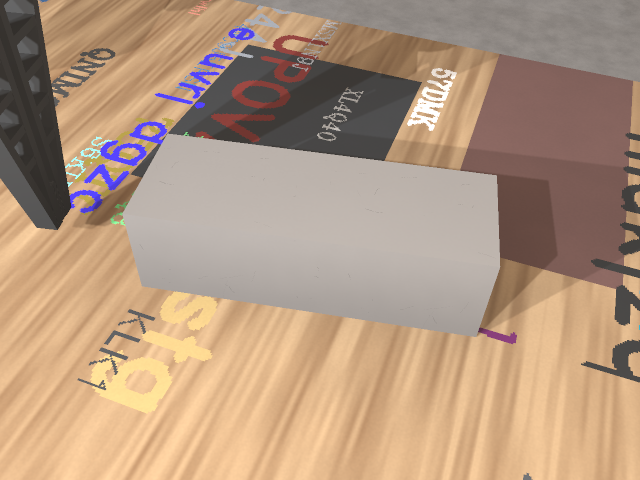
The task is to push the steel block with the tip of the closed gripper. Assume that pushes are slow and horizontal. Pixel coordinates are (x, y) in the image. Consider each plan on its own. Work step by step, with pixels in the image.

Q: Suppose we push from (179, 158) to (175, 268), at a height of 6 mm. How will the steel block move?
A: Center of mass: (316, 231)
Looking along the push, its line passes 43 mm right of the center of mass.
Pushing on the right turns it counterclockwise.
Answer: It slides, and turns counterclockwise by about 35° (seen from above).

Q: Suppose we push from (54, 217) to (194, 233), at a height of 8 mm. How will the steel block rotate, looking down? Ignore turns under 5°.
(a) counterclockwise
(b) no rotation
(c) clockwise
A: Center of mass: (316, 231)
Looking along the push, its line passes 1 mm left of the center of mass.
That leaves almost no lever to turn it.
Answer: b
